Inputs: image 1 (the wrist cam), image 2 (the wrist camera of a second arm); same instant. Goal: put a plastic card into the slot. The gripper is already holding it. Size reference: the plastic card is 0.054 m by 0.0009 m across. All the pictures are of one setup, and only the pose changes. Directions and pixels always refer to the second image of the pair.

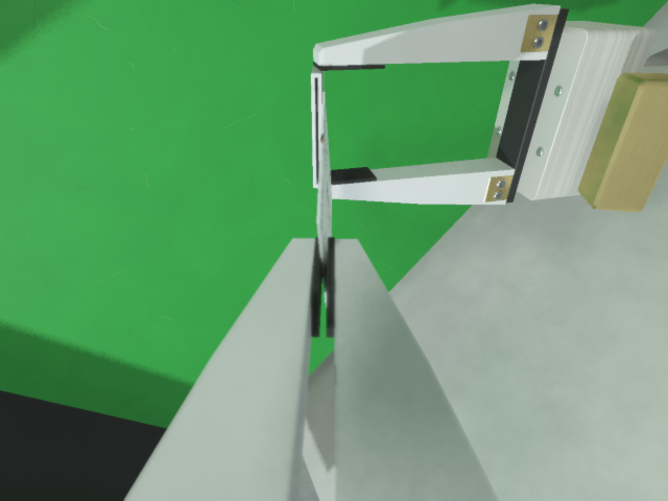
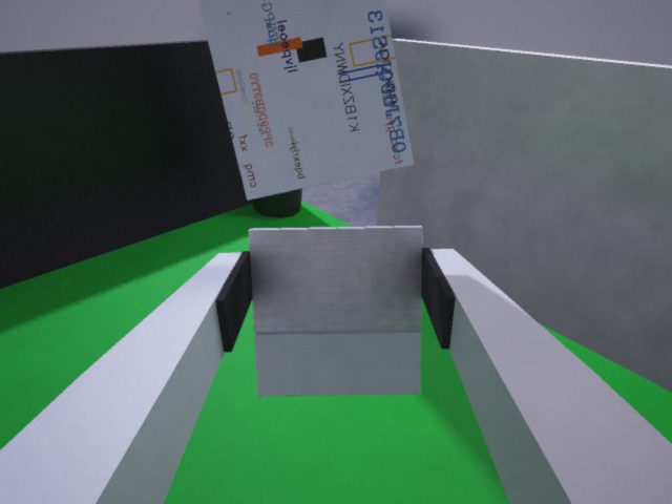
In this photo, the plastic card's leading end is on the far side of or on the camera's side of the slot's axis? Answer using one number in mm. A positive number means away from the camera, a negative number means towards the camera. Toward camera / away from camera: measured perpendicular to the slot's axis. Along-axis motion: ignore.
-5.6
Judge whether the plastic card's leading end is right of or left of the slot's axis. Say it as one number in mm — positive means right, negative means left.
-1.2
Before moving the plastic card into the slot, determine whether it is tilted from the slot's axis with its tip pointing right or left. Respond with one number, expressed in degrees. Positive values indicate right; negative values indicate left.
11
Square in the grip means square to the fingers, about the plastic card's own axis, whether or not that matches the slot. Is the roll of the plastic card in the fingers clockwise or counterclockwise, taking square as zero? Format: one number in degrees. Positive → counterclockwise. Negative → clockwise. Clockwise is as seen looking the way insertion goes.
4

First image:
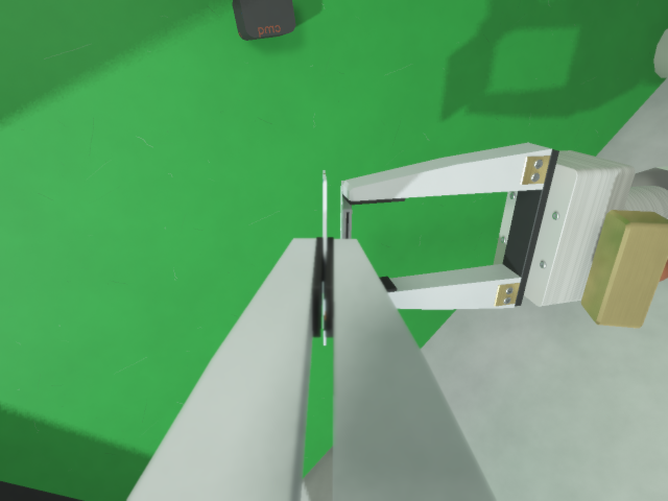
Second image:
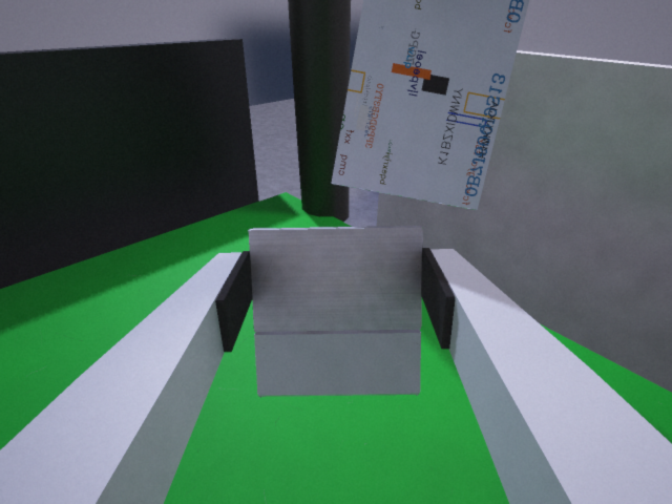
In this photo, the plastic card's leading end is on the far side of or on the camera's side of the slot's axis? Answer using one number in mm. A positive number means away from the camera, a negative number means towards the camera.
14.5
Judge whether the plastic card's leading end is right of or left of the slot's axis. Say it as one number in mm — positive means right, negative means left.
24.1
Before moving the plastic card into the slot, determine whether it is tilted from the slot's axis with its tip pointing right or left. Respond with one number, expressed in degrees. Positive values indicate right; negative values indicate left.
-11
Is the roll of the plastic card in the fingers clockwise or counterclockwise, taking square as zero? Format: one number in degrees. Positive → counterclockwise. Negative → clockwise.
0

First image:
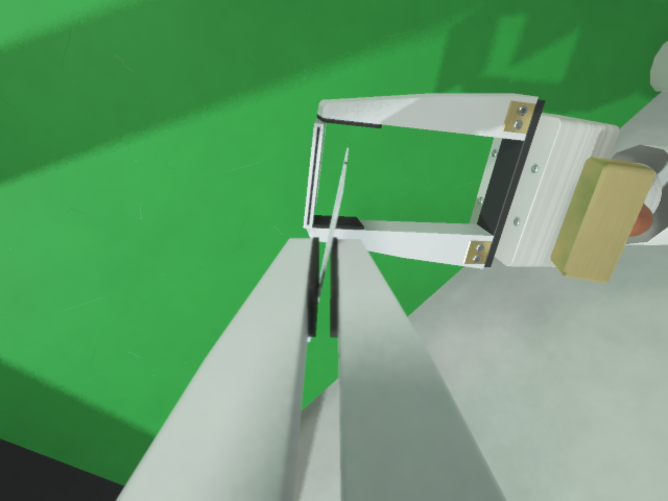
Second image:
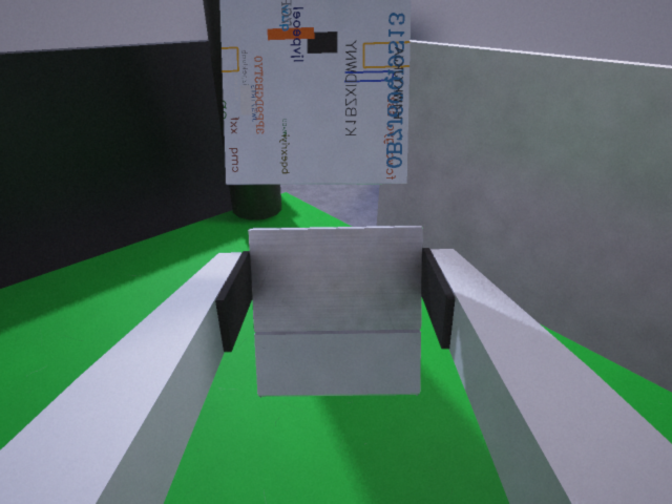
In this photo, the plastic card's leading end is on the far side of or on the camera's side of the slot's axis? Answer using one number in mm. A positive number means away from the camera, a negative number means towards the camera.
-13.6
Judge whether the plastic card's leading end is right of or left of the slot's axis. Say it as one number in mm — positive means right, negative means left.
-6.1
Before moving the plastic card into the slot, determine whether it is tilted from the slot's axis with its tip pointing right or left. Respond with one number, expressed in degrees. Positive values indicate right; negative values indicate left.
-1
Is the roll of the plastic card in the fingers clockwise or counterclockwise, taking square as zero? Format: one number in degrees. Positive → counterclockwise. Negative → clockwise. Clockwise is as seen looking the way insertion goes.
-11

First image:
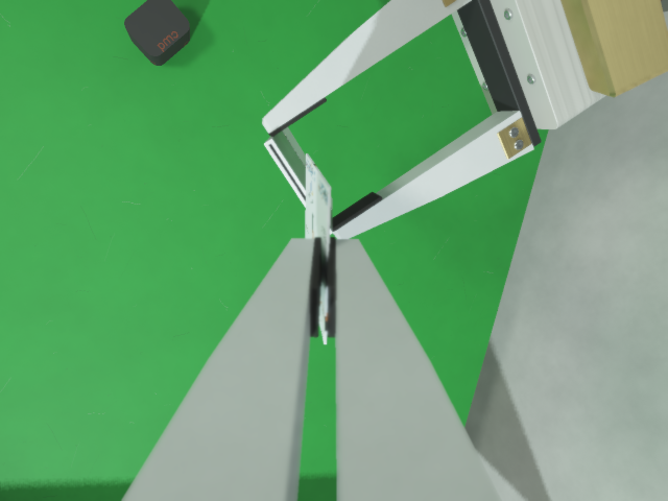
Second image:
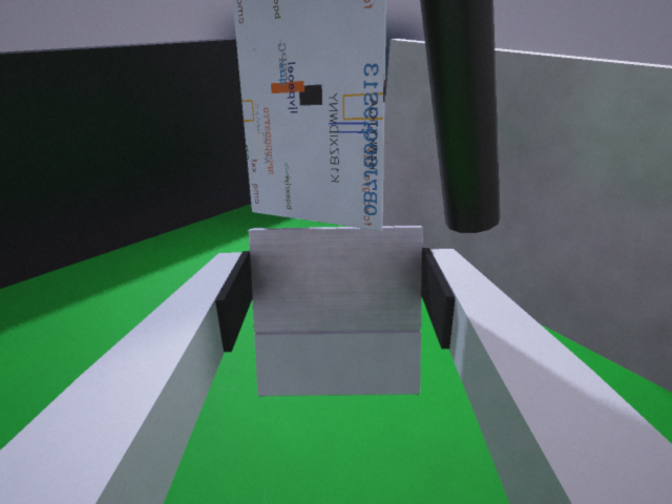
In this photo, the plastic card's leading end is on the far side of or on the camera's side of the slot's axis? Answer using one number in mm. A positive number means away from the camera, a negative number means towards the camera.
1.5
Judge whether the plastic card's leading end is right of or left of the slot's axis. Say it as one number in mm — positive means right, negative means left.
-8.3
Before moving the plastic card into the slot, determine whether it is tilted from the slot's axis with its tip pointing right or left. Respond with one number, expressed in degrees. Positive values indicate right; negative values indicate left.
0
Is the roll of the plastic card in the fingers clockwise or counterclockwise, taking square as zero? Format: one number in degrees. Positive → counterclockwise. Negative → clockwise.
-1
